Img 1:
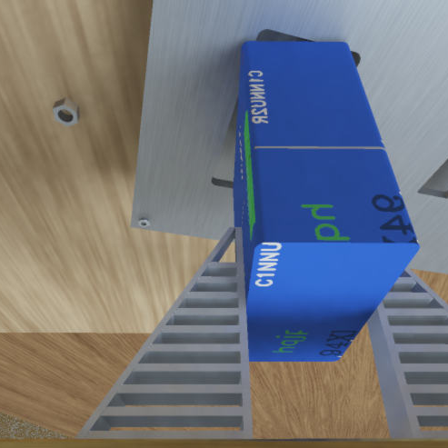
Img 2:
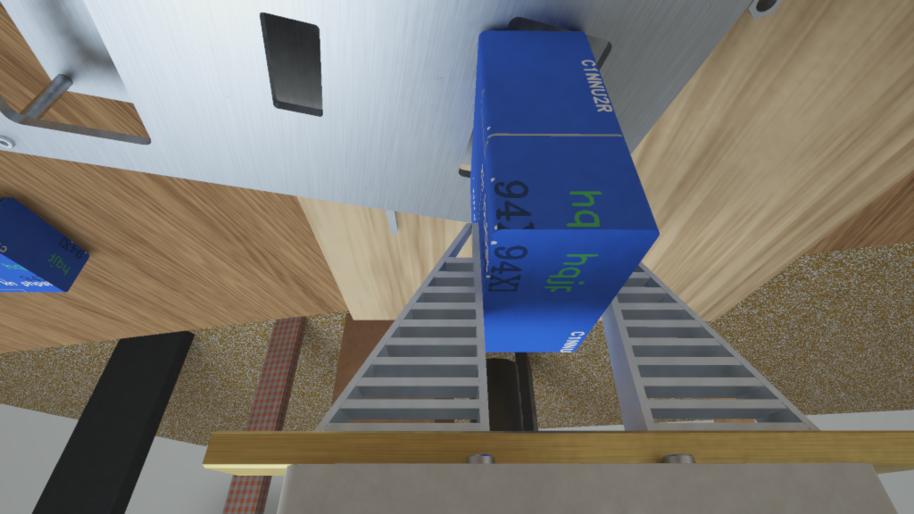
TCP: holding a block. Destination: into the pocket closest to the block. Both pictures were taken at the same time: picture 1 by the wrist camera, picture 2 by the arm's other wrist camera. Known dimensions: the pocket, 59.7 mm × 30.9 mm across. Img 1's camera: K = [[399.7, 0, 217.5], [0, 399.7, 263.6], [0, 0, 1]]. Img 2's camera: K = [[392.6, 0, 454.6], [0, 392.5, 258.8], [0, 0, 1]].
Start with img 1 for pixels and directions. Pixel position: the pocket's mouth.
(275, 129)

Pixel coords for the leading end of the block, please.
(281, 131)

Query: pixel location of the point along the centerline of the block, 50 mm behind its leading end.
(298, 253)

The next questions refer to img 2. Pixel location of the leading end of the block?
(518, 122)

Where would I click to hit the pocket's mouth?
(523, 119)

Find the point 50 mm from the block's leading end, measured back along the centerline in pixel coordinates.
(535, 243)

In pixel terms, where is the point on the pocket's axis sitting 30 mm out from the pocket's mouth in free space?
(533, 184)

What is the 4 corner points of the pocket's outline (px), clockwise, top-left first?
(511, 14), (615, 42), (531, 188), (457, 175)

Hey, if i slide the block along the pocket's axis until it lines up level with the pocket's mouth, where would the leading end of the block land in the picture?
(517, 120)

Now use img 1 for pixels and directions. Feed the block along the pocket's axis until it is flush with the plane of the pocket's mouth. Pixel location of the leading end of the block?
(280, 129)

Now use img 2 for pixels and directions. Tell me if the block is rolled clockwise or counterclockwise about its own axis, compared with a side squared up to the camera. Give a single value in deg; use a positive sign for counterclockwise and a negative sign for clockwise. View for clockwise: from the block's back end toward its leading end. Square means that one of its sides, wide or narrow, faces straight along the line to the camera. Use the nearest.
-15

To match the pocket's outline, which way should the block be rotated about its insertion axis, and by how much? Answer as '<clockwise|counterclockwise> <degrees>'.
clockwise 13

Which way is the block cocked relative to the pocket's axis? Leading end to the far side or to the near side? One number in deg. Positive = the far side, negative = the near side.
0

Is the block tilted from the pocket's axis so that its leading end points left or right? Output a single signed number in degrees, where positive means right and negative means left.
0

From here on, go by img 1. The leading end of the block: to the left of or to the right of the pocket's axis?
Right

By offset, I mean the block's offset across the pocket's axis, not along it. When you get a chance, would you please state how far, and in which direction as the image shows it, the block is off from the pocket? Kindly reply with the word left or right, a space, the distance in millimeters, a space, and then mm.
right 2 mm
